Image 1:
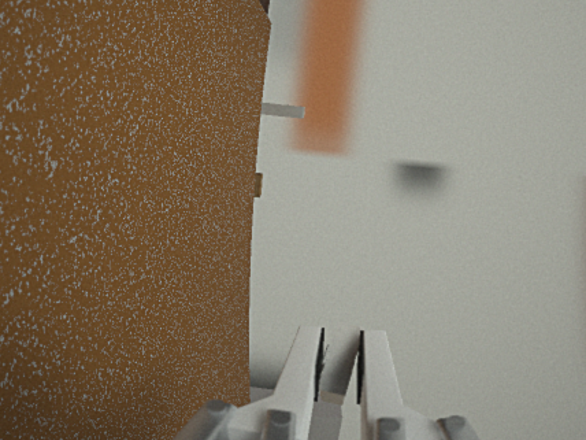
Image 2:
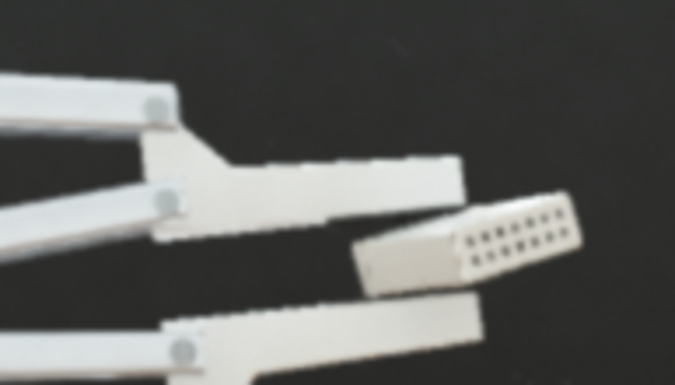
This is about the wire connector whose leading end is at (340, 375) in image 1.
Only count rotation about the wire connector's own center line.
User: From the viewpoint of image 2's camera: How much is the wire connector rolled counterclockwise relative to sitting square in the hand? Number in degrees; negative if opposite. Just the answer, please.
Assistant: 11

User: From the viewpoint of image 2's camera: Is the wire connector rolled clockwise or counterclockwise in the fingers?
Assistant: Counterclockwise

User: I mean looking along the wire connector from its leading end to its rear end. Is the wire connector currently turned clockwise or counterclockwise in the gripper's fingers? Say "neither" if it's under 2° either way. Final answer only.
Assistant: Counterclockwise
